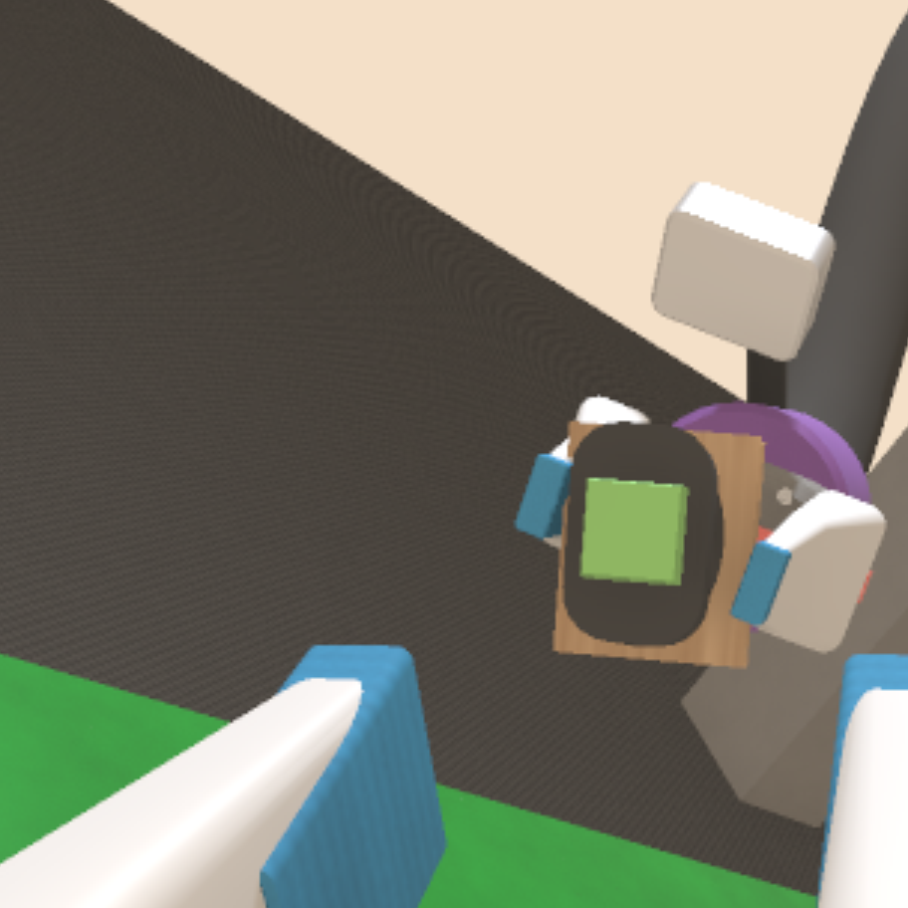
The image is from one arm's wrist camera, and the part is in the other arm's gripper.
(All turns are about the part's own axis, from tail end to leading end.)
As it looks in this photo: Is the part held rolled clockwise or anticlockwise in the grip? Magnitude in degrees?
Anticlockwise, 17°

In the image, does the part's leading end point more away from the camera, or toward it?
Toward

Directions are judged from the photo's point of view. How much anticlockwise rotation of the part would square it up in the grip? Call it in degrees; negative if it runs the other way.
-17
